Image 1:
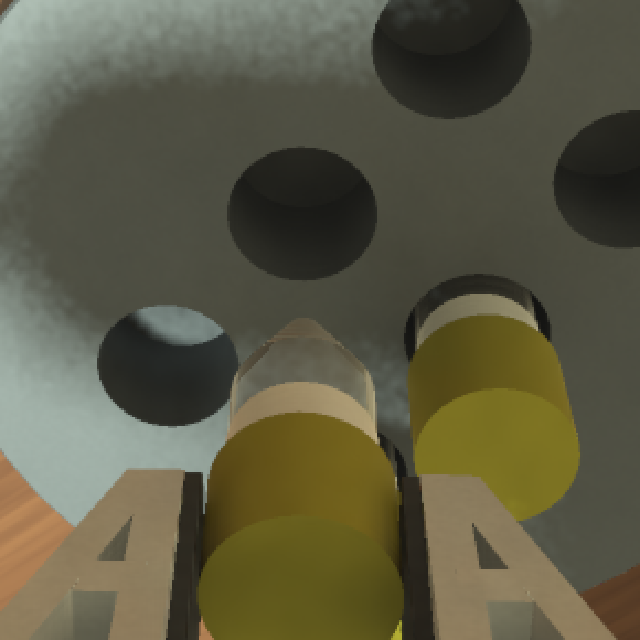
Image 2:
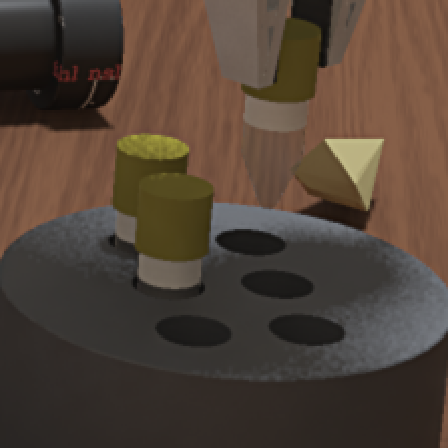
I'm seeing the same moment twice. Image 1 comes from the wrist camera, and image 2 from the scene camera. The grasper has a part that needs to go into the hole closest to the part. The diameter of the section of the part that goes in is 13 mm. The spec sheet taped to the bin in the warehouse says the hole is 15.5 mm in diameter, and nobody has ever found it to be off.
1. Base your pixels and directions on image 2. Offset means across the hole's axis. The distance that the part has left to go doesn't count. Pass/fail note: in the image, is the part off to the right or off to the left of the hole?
Off to the left
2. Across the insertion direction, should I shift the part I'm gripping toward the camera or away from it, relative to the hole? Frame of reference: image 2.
I should shift it toward the camera.
